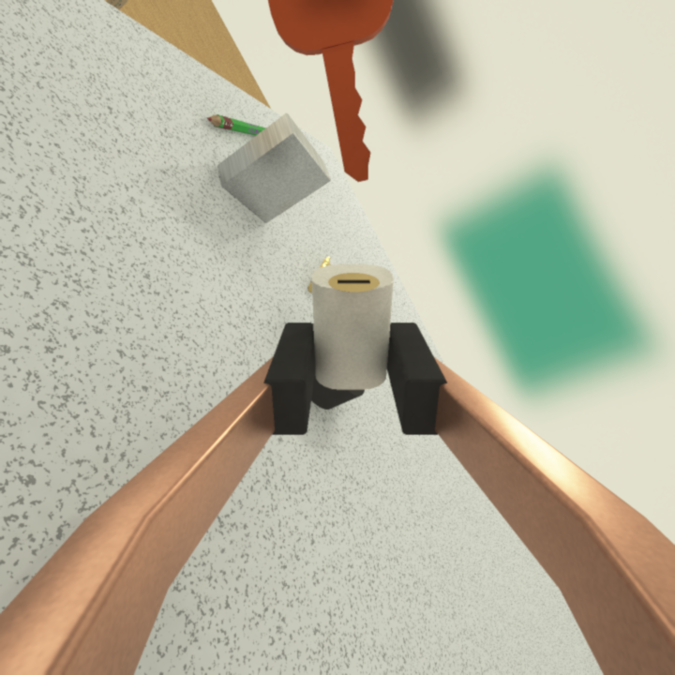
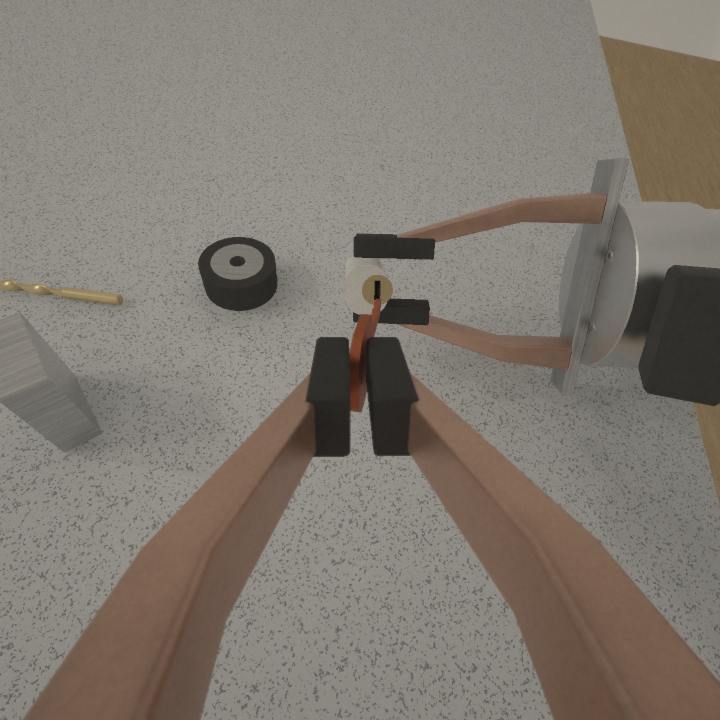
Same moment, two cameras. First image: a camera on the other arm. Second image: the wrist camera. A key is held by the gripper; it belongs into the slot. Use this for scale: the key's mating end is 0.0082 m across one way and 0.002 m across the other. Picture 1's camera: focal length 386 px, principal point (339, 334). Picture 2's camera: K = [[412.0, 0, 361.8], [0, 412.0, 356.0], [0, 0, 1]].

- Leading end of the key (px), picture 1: (363, 181)
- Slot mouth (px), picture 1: (353, 281)
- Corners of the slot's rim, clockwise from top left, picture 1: (337, 280), (369, 280), (370, 283), (337, 283)
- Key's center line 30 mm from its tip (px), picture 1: (338, 39)
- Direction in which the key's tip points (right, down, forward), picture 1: [0.20, 0.93, 0.30]
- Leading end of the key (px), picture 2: (378, 301)
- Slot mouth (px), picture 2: (377, 290)
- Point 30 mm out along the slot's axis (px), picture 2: (382, 309)
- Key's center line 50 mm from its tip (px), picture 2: (357, 377)
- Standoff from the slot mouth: 26.1 mm
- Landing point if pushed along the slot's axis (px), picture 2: (374, 286)
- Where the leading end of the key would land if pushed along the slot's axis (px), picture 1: (360, 280)

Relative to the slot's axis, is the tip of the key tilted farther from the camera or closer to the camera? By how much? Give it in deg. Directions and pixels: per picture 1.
Closer, 11°

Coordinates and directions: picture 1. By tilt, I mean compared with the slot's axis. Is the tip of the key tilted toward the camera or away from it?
toward

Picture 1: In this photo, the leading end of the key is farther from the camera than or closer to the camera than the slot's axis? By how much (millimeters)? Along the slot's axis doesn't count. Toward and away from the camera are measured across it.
Farther, 1.5 mm

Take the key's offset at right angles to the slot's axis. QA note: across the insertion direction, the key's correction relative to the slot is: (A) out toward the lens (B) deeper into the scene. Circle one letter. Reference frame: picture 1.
A

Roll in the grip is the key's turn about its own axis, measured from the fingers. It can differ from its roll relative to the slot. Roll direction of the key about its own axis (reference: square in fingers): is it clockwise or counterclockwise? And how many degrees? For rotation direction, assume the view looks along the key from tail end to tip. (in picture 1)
Counterclockwise, 1°

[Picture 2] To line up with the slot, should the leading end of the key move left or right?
Right

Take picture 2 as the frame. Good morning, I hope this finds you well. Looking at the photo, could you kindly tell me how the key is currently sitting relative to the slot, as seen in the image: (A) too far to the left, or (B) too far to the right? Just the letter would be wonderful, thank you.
A
